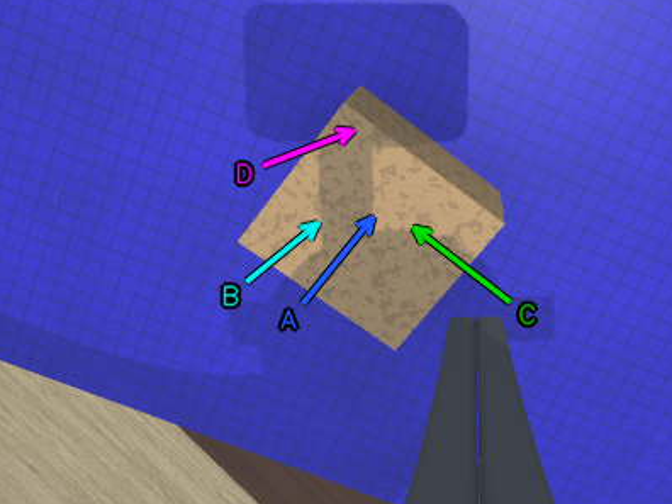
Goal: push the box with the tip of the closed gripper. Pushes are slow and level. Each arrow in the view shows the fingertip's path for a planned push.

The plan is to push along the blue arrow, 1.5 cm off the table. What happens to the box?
It slides along with almost no turn.
